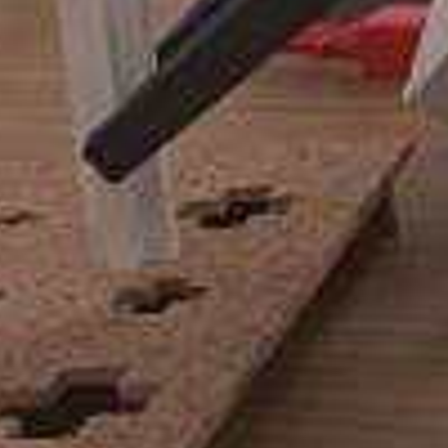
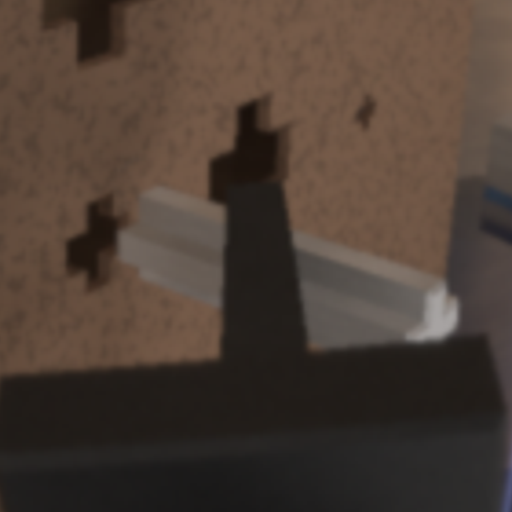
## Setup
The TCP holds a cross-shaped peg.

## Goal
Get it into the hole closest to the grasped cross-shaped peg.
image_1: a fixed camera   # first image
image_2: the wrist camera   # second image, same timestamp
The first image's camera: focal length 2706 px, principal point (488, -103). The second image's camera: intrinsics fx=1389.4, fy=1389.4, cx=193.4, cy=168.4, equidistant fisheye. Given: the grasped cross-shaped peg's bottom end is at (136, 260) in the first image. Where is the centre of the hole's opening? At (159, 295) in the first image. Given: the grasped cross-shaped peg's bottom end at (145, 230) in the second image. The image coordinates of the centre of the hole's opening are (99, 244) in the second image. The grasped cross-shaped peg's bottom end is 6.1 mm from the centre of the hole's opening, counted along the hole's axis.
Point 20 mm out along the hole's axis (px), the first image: (135, 146)
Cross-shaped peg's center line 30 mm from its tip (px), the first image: (106, 31)
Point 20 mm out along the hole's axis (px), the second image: (236, 291)
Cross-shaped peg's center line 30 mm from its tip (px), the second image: (362, 307)
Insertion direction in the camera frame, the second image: [-0.81, -0.24, 0.54]
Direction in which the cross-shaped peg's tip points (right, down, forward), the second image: [-0.79, -0.25, 0.56]
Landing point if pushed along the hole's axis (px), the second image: (105, 217)
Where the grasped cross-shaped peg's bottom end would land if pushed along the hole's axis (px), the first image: (143, 305)
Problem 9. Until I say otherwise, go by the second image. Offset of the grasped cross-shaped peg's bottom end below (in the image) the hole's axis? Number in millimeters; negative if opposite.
-3.3
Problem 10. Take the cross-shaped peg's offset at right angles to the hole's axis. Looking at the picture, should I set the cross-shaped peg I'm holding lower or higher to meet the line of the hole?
lower
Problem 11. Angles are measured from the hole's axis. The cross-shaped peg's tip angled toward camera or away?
away
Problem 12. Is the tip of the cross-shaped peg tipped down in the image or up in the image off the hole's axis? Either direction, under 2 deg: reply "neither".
neither
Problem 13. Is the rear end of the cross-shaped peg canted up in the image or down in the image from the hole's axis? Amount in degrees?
Down, 1 deg
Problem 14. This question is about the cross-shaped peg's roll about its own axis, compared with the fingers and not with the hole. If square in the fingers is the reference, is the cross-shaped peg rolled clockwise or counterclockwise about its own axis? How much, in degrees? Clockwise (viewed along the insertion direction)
Clockwise, 13 deg
